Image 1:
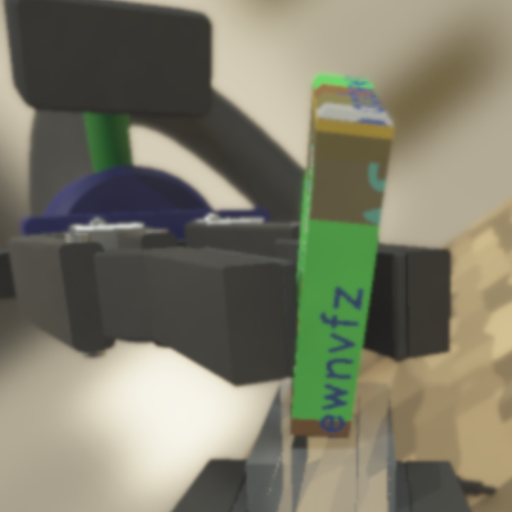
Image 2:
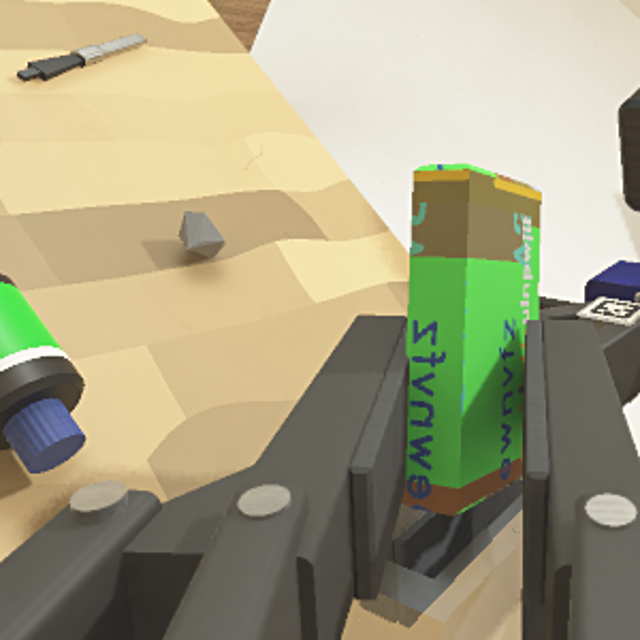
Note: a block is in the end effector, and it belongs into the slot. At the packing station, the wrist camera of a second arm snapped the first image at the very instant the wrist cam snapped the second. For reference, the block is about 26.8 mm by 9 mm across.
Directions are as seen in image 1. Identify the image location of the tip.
(317, 392)

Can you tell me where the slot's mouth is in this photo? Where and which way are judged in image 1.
(328, 416)

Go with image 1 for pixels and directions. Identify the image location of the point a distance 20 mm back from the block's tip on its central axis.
(328, 285)

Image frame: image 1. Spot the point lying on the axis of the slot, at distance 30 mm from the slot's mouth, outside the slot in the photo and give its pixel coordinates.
(327, 240)

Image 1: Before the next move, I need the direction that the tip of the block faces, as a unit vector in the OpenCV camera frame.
[-0.12, 0.84, 0.53]

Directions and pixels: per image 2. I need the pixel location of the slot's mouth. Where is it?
(460, 516)

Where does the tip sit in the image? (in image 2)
(473, 490)

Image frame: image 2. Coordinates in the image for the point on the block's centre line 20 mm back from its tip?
(477, 357)

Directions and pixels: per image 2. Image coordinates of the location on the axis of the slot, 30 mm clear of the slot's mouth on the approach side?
(458, 331)

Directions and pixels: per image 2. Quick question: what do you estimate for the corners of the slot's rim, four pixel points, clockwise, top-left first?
(375, 554), (481, 466), (533, 483), (433, 579)

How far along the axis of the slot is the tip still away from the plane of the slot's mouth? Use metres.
0.0047 m

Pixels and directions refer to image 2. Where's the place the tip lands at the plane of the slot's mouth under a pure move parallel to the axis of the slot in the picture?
(473, 517)

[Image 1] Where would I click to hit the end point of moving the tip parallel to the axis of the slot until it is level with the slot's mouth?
(317, 417)

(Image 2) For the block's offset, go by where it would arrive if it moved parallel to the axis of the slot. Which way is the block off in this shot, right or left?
It's off to the right.

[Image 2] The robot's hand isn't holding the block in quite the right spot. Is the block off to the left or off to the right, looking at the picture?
It's off to the right.

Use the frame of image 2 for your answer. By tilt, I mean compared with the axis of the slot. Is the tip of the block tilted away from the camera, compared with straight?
No

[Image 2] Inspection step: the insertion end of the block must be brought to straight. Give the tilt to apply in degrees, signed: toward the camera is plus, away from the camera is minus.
-16.3°

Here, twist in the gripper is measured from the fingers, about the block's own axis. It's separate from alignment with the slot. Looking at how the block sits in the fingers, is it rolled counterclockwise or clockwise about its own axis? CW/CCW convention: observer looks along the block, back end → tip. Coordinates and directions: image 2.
Clockwise

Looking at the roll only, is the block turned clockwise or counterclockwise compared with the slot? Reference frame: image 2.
Counterclockwise

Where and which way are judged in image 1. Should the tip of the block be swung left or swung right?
It should be swung right.

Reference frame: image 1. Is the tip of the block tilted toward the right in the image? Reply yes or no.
no
